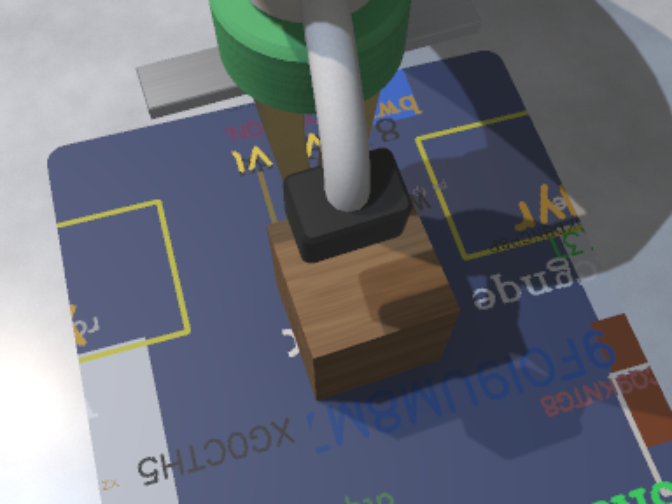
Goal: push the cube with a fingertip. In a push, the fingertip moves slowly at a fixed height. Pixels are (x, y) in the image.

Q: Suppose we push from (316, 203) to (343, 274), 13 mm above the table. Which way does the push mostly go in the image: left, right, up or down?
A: down

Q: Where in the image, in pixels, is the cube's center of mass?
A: (358, 296)

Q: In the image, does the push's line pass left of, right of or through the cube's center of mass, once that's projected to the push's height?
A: Through it

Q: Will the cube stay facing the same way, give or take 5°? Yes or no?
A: Yes
